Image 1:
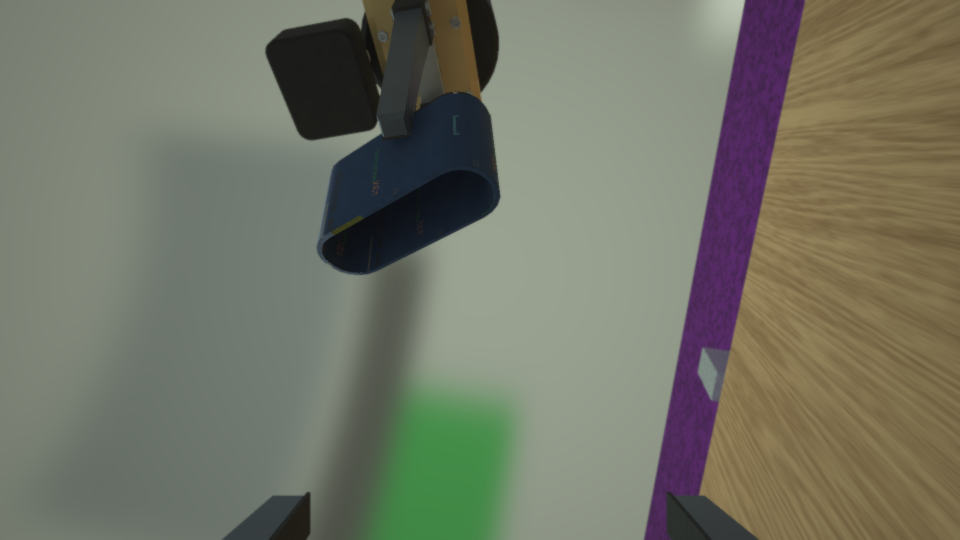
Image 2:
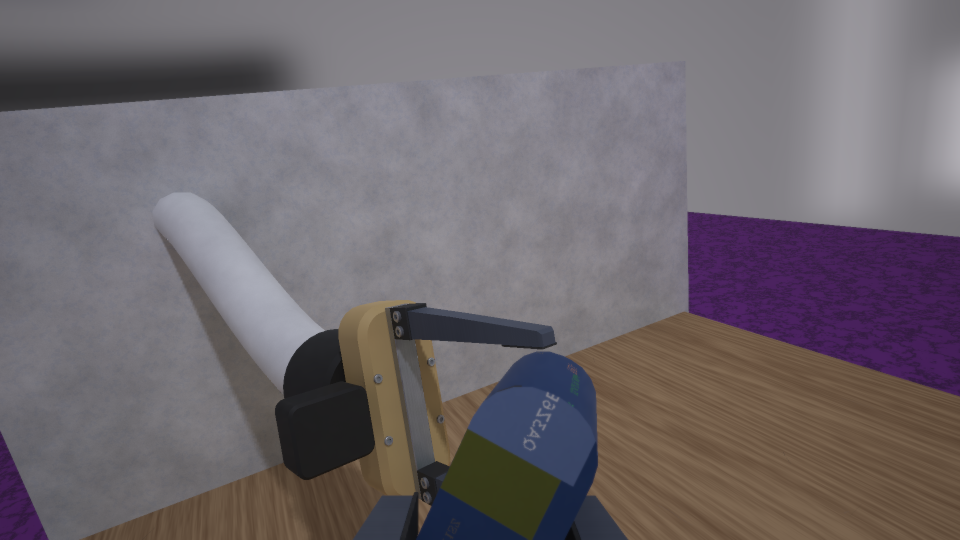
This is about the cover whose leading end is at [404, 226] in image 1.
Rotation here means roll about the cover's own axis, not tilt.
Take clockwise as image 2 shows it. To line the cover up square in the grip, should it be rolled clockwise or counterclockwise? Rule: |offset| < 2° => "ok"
Counterclockwise
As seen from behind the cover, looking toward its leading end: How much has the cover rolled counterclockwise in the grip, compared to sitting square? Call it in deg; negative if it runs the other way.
-25
